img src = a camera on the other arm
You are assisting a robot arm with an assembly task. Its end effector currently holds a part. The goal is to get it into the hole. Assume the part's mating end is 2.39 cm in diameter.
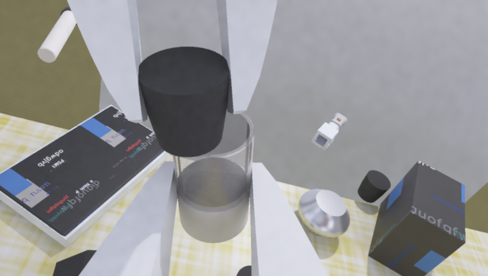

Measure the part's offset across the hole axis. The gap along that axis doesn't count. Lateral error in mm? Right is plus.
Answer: -7.4 mm

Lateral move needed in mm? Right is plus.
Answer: 7.4 mm

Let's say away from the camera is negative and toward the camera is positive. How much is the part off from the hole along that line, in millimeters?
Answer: +4.9 mm

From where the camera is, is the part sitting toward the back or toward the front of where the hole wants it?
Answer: front

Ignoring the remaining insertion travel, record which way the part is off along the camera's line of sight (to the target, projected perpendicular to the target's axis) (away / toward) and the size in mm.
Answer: Toward, 4.9 mm
